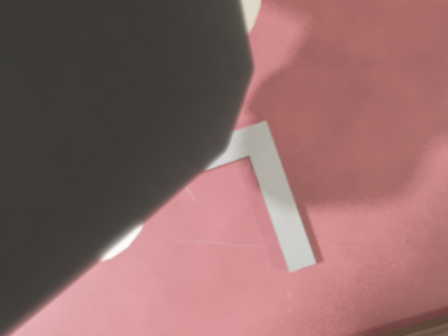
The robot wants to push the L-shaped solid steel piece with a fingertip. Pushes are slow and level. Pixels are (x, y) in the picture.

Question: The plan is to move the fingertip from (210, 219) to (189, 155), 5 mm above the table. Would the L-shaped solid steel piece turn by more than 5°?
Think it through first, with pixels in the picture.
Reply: In the picture, it goes mostly up.
The center of mass is at (255, 182).
The push's line passes left of the center of mass.
Pushing up, left of the center of mass, turns it clockwise.
Answer: Yes
